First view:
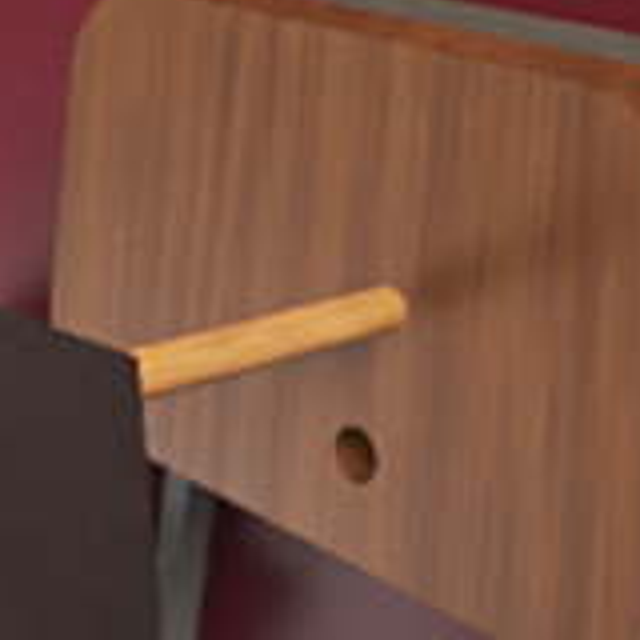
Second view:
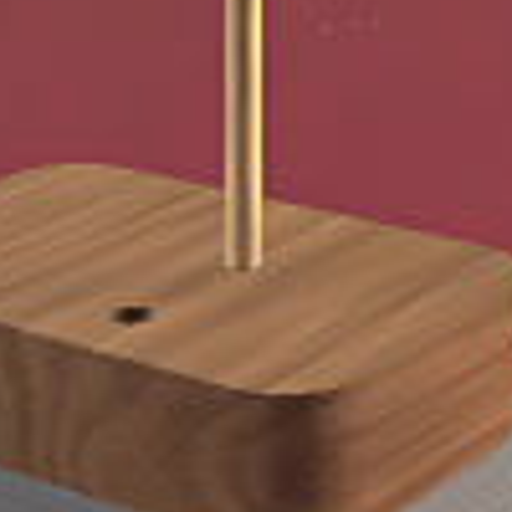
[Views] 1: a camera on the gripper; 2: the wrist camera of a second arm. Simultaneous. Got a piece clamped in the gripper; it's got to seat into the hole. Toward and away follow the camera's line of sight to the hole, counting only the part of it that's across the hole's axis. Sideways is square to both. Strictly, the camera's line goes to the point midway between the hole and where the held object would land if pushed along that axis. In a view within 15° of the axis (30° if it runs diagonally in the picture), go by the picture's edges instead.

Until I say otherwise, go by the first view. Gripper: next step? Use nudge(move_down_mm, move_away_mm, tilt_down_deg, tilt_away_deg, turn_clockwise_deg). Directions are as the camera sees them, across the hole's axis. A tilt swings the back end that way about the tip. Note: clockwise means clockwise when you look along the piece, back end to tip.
nudge(12.9, 12.0, -2, 1, 0)
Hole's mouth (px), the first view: [355, 454]
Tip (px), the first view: [390, 308]
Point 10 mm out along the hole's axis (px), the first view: [292, 472]
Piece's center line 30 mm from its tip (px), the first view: [194, 359]
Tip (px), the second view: [242, 265]
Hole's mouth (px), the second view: [131, 315]
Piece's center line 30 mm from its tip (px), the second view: [243, 27]
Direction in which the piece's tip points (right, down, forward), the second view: [0.05, 0.81, 0.59]
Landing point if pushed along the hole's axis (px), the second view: [243, 280]
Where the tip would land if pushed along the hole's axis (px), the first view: [402, 305]
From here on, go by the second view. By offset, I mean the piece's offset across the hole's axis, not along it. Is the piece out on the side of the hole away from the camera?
Yes
